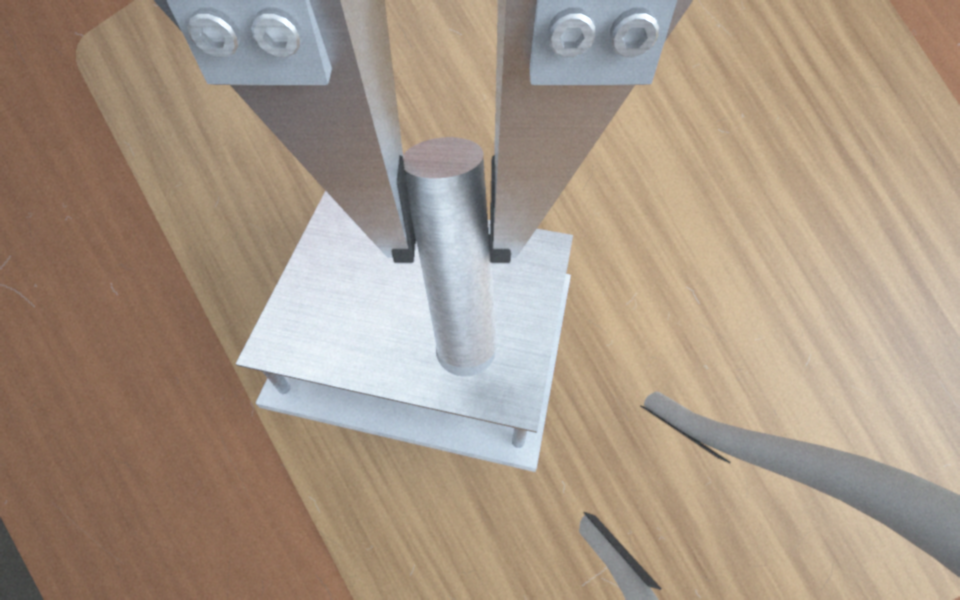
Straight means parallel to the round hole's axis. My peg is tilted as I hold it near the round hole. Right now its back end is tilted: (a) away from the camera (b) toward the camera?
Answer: a
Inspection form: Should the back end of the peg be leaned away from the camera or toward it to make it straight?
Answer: The back end should be leaned 14.6° toward the camera.
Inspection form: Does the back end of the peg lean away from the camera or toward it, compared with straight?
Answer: The back end leans 14.6° away from the camera.
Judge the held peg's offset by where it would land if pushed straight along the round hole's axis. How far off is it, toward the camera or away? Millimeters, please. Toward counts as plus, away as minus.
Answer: +11.4 mm
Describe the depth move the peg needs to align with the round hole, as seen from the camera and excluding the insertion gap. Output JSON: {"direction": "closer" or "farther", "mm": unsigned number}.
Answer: {"direction": "farther", "mm": 11.4}
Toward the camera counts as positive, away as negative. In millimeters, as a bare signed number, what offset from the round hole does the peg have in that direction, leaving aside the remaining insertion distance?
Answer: 11.4
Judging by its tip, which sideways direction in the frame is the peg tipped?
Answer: Right
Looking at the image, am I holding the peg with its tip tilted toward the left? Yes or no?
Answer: No
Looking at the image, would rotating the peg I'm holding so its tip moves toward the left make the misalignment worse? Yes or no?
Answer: No
